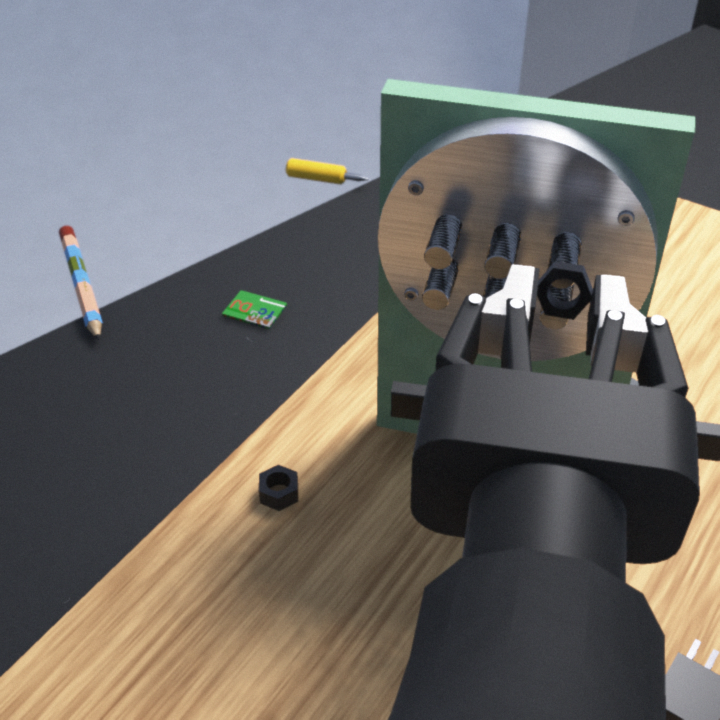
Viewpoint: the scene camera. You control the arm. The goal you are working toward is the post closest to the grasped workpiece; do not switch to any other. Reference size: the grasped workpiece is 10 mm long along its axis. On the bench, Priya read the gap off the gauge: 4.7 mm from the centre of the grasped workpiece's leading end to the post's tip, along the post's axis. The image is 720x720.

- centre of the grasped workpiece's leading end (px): (565, 286)
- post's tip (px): (560, 277)
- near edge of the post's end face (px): (563, 265)
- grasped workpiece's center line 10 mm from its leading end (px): (563, 293)
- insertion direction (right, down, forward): [0.26, -0.66, 0.71]
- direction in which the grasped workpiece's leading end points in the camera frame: [0.25, -0.35, 0.90]
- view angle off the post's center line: 37°
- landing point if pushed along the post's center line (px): (566, 279)
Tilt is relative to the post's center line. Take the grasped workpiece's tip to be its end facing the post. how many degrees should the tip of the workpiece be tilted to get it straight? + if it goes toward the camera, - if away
+21°
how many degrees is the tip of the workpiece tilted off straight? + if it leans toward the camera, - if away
-21°
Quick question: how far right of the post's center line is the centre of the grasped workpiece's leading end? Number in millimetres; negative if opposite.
2.3
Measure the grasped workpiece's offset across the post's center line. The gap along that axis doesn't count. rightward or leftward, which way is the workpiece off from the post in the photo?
rightward
